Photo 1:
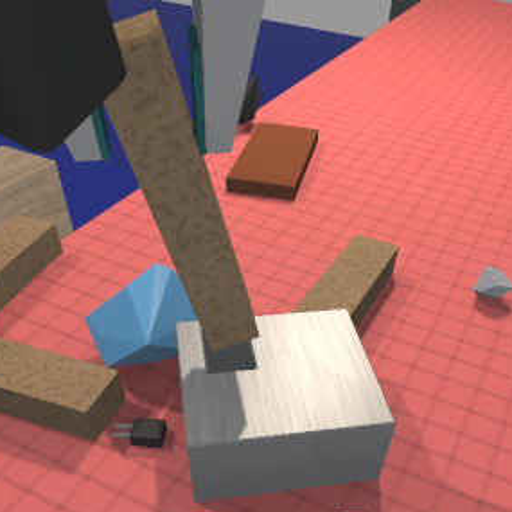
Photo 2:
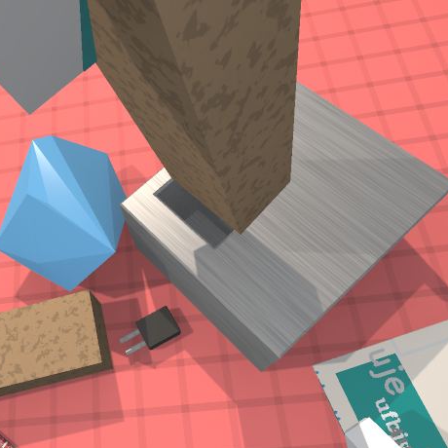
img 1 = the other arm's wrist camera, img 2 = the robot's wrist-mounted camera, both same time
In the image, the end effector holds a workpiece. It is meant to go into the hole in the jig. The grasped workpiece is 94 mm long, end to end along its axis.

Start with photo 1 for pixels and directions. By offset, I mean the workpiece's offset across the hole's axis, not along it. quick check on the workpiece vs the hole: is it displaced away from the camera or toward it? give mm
toward the camera, 7.3 mm

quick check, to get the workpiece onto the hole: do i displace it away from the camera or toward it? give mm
away from the camera, 7.3 mm

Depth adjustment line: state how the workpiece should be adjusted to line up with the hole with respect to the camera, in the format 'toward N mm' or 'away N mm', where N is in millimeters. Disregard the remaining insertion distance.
away 7.3 mm

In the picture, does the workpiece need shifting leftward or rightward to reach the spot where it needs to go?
It needs shifting leftward.

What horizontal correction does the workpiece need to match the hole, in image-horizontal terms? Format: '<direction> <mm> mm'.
left 1.4 mm

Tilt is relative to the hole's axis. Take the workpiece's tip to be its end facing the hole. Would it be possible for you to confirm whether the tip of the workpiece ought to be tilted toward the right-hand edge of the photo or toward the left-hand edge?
It ought to be tilted toward the left-hand edge.

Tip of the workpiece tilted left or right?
Right

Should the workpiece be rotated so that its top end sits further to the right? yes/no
yes
